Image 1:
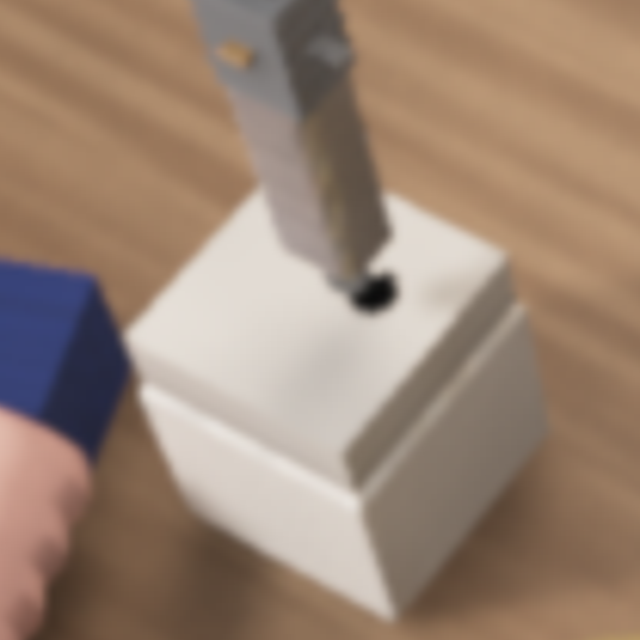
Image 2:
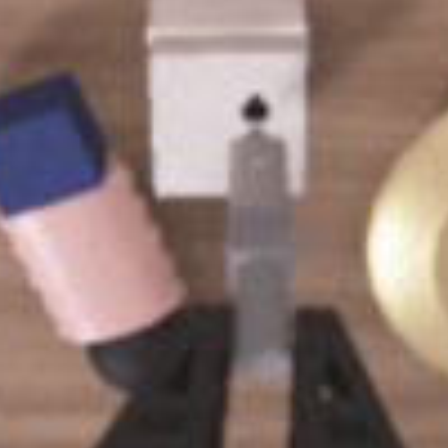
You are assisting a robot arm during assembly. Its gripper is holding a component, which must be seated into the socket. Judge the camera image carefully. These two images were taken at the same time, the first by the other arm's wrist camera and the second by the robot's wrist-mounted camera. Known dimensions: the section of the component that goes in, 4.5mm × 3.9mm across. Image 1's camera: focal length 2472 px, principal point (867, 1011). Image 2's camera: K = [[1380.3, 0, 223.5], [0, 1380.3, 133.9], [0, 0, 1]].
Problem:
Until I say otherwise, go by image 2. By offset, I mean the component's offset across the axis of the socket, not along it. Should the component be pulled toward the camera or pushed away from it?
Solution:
pulled

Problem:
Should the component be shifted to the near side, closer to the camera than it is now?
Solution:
Yes

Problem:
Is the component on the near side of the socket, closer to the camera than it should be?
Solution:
No
